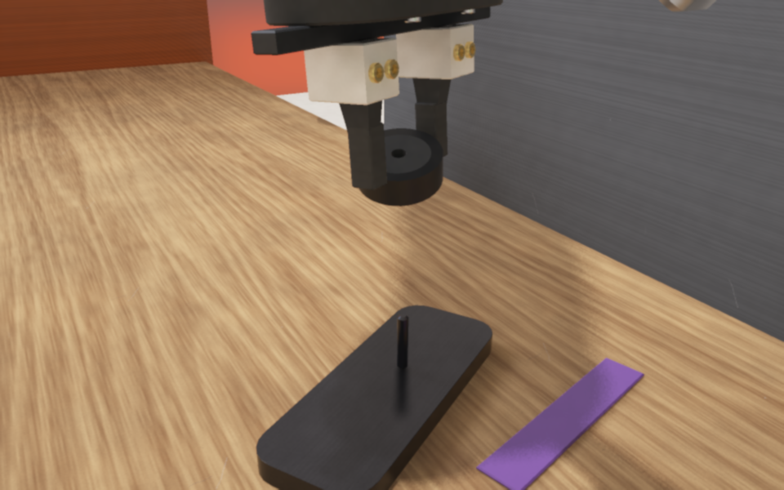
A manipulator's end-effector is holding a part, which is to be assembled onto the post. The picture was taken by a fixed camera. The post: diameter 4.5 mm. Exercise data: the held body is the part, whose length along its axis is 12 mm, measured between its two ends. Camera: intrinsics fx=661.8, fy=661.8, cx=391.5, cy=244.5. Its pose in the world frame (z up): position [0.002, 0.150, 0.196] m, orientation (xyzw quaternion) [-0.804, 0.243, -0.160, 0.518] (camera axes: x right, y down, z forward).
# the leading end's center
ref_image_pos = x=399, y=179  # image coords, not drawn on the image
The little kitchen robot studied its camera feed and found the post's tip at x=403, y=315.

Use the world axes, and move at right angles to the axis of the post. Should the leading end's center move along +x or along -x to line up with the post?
+x
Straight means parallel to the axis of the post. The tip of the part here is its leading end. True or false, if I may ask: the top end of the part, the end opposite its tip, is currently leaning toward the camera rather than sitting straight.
True
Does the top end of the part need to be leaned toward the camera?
No
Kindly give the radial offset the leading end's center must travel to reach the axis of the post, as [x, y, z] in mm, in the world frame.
[3.6, 1.8, 0.0]
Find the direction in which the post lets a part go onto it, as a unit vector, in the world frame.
[0.00, 0.00, -1.00]
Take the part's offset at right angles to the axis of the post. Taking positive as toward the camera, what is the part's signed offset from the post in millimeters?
+4 mm
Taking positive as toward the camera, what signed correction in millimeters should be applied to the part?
-4 mm
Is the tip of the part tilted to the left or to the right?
The tip is tilted to the right.
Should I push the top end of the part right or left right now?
Right
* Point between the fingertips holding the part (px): x=403, y=170
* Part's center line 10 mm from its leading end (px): x=398, y=157
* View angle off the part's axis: 52°
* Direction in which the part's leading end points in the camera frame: [0.05, 0.72, 0.69]
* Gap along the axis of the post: 58 mm
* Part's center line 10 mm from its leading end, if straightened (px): x=400, y=152
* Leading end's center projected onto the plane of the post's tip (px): x=398, y=320
